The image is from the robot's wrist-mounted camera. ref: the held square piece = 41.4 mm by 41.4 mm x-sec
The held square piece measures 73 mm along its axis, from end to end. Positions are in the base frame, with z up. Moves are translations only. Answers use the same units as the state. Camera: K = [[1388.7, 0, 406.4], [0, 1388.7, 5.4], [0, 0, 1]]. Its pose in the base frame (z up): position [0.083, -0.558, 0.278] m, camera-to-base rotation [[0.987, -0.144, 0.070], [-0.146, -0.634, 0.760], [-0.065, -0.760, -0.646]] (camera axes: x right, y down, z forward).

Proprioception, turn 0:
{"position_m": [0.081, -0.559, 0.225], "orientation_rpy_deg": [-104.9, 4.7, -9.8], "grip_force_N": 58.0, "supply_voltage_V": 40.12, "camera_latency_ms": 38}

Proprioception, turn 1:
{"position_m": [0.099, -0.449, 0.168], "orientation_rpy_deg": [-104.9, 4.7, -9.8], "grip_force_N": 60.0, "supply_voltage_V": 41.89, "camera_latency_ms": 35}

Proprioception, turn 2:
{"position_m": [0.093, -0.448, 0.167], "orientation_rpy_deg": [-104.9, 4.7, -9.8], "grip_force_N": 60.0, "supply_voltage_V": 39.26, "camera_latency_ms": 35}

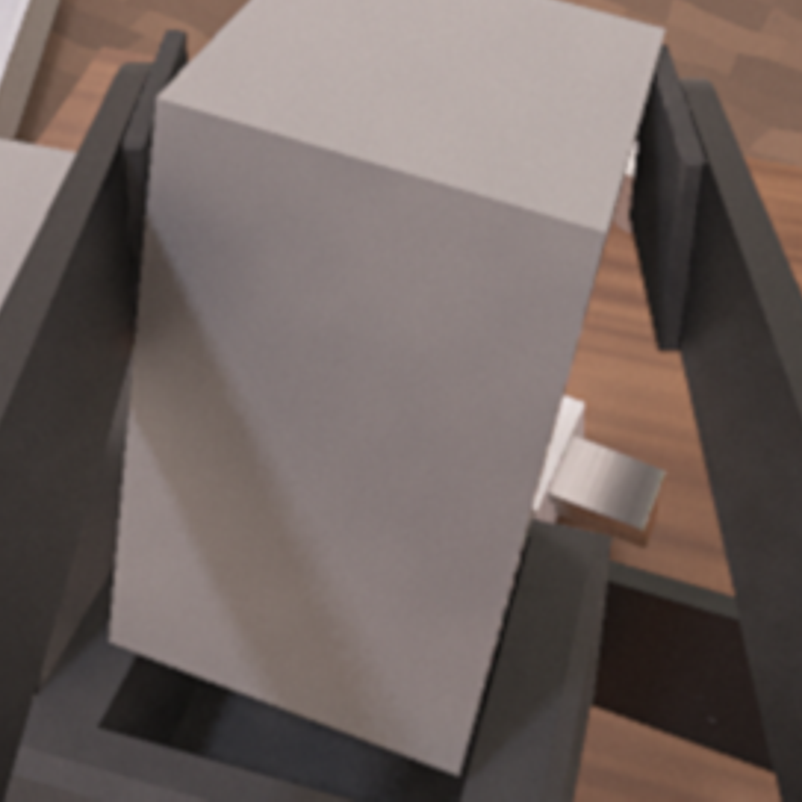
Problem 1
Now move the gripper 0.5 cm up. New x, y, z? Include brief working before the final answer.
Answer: Now at [0.093, -0.448, 0.167]
Move by [0.000, 0.000, 0.005]
x: 0.093 + 0.000 = 0.093
y: -0.448 + 0.000 = -0.448
z: 0.167 + 0.005 = 0.172
=> [0.093, -0.448, 0.172]

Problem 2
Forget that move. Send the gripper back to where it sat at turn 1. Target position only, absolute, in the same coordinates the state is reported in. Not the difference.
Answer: [0.099, -0.449, 0.168]

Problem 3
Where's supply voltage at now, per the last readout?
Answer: 39.26 V
